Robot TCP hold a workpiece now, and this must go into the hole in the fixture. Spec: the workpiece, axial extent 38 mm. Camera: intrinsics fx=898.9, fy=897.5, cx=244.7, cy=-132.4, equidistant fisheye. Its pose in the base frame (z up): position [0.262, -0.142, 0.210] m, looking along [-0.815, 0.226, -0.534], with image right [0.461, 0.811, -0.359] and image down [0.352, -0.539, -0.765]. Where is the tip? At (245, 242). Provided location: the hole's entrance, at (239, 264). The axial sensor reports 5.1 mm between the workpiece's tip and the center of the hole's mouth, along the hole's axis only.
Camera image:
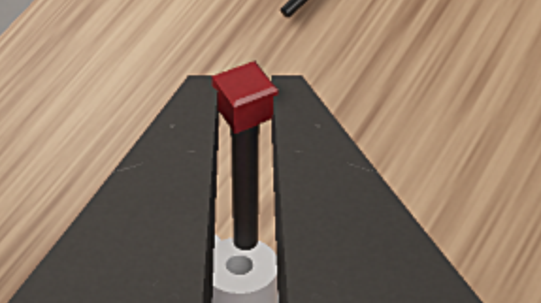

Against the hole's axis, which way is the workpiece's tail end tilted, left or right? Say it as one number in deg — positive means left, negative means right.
0
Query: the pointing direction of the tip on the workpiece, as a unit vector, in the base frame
[-0.12, -0.34, -0.93]
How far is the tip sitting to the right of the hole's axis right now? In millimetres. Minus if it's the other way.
1
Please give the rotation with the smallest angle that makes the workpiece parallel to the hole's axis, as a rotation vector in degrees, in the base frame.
[-4, -6, 3]
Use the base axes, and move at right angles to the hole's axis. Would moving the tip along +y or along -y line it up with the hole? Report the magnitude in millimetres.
-y, 1 mm
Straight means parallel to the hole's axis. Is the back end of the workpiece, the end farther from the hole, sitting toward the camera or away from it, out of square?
Toward the camera
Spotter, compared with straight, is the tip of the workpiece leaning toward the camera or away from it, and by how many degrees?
Away from the camera, 8°
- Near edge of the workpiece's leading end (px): (245, 249)
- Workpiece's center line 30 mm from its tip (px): (244, 121)
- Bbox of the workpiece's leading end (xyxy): [235, 234, 255, 249]
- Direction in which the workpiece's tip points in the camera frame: [0.00, 0.85, 0.52]
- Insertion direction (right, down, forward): [0.00, 0.92, 0.40]
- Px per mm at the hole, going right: 6.0
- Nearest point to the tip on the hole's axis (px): (239, 244)
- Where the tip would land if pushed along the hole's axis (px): (245, 261)
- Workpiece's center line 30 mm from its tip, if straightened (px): (245, 101)
